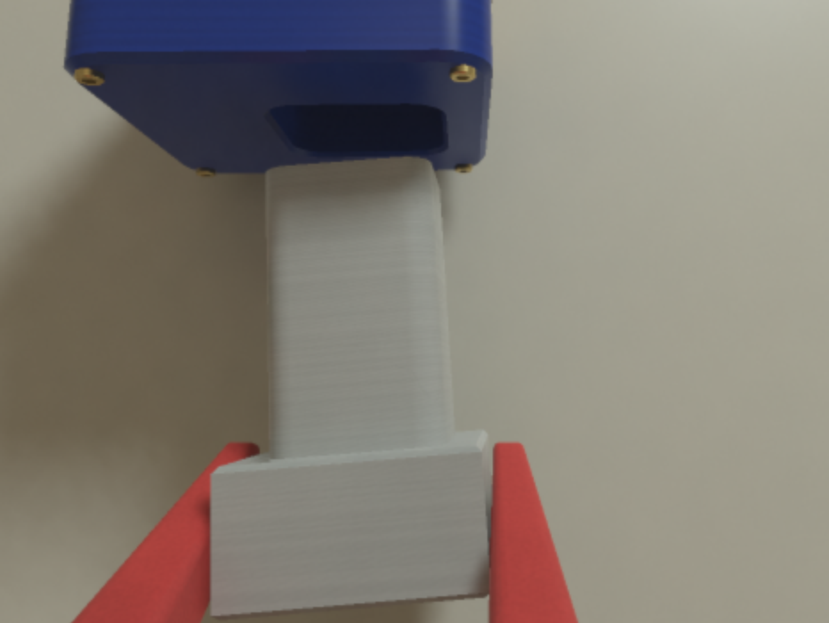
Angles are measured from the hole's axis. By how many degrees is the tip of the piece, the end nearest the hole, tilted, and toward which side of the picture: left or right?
2.8° to the left

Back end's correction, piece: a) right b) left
b

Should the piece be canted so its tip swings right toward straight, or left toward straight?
Right

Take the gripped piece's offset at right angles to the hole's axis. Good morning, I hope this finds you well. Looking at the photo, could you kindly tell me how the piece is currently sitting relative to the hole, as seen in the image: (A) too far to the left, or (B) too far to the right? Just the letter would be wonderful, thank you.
A
